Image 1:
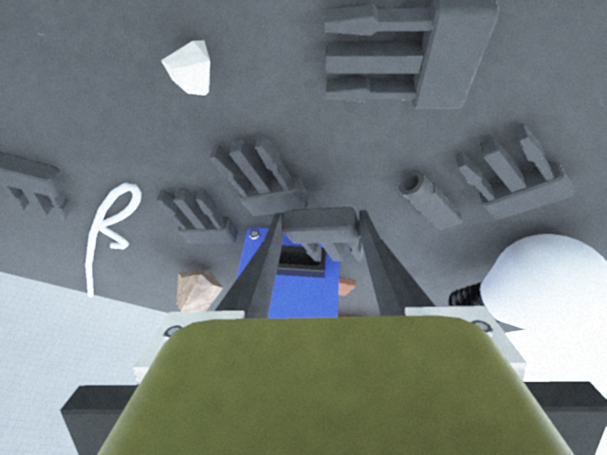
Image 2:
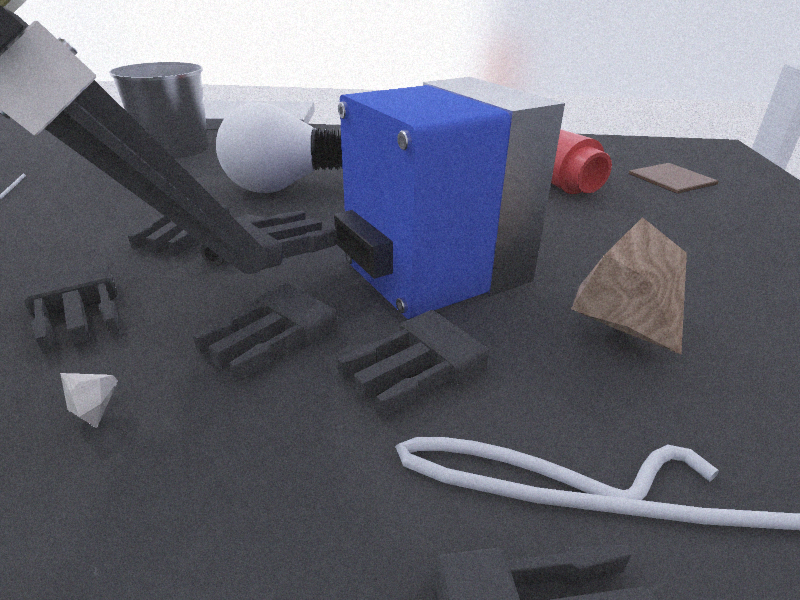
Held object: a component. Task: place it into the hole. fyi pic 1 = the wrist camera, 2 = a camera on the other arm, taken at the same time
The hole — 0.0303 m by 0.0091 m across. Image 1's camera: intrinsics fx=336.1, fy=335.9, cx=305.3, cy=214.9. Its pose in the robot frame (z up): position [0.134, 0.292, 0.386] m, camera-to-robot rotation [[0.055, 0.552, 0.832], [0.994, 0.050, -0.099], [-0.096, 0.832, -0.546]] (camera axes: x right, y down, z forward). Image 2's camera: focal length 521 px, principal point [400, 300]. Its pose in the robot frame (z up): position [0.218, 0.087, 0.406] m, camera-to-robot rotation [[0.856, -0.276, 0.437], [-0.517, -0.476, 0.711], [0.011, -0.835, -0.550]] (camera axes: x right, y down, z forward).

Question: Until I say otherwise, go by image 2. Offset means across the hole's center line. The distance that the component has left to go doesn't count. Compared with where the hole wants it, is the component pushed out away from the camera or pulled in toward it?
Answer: Pushed out

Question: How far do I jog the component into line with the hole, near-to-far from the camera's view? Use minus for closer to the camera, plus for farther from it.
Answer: -23 mm

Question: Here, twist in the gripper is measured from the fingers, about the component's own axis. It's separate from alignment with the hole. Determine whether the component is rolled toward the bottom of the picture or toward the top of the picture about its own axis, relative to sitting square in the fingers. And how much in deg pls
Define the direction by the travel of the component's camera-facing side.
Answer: 6° down

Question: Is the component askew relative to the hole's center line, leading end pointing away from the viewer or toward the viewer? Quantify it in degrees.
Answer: 15° away

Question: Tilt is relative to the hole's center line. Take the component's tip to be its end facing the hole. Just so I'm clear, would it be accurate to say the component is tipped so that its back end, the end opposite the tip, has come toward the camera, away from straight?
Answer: Yes
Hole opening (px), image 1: [293, 257]
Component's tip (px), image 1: [338, 254]
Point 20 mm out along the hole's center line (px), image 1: [290, 239]
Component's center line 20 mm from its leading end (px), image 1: [330, 240]
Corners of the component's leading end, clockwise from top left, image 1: [316, 248], [362, 247], [362, 261], [315, 261]
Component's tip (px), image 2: [318, 227]
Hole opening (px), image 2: [352, 245]
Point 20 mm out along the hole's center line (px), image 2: [309, 256]
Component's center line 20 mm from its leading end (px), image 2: [281, 235]
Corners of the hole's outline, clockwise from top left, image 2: [336, 222], [369, 250], [369, 269], [337, 240]
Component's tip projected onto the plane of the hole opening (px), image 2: [327, 225]
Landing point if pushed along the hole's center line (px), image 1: [338, 258]

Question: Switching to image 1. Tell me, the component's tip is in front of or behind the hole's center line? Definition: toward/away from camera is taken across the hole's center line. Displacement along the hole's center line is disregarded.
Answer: In front

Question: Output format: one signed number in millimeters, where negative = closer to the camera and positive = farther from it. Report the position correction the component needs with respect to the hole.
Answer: 2
